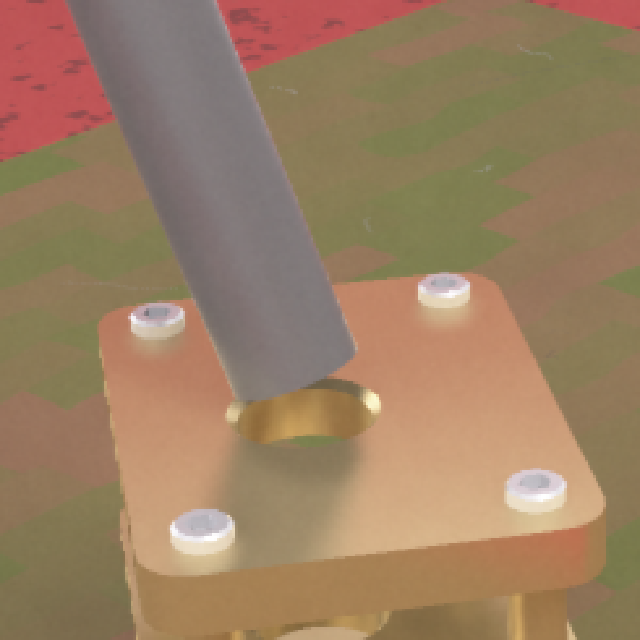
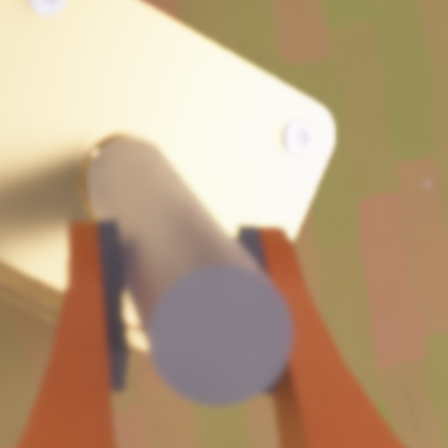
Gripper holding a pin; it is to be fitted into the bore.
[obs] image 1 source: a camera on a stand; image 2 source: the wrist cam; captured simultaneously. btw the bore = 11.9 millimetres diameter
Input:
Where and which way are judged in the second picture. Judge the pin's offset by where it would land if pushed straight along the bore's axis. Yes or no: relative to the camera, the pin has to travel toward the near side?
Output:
No
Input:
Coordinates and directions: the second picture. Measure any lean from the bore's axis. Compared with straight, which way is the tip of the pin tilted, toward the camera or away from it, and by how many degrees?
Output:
Away from the camera, 19°
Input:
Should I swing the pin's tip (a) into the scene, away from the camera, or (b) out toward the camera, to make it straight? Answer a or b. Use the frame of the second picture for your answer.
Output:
b
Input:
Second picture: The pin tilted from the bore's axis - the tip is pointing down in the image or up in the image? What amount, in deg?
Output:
9° up
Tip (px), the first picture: [296, 371]
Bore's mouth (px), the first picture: [304, 411]
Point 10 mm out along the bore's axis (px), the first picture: [296, 307]
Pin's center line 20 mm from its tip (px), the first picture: [206, 158]
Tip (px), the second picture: [130, 181]
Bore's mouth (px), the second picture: [126, 182]
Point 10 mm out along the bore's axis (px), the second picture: [158, 180]
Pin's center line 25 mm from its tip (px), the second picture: [149, 213]
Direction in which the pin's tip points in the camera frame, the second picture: [-0.05, -0.26, 0.96]
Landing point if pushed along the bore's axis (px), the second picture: [119, 181]
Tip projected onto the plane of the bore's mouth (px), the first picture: [298, 406]
